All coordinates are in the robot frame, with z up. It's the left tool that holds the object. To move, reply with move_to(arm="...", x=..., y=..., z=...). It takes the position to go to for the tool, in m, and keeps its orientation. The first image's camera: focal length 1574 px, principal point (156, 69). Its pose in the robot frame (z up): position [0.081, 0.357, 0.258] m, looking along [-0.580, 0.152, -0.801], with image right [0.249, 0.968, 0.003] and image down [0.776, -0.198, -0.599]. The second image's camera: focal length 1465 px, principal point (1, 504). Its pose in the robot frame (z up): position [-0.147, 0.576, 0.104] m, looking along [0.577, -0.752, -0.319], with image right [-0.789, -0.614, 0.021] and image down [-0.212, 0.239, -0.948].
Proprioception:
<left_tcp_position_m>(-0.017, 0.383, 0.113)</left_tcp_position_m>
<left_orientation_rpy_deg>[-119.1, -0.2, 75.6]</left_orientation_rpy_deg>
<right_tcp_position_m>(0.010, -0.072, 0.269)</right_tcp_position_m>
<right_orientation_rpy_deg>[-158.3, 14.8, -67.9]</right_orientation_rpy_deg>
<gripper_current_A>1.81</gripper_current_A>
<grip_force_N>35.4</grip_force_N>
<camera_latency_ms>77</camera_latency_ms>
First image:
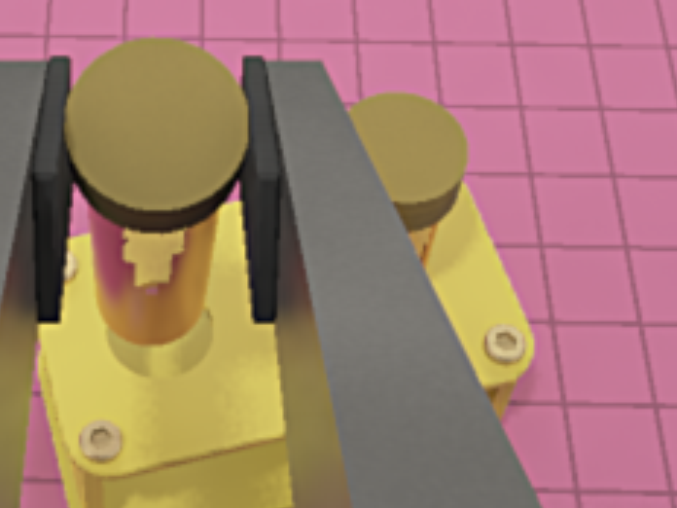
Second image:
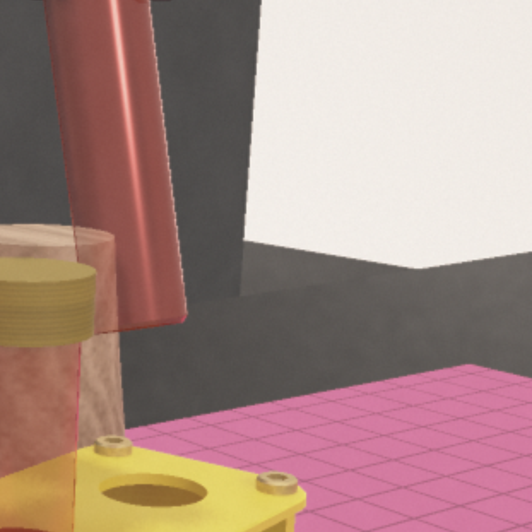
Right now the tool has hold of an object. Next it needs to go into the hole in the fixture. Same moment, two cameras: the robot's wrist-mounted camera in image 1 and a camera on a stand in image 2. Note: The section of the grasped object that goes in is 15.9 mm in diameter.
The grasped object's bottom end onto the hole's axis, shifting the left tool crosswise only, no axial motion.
move_to(arm="left", x=-0.023, y=0.386, z=0.113)
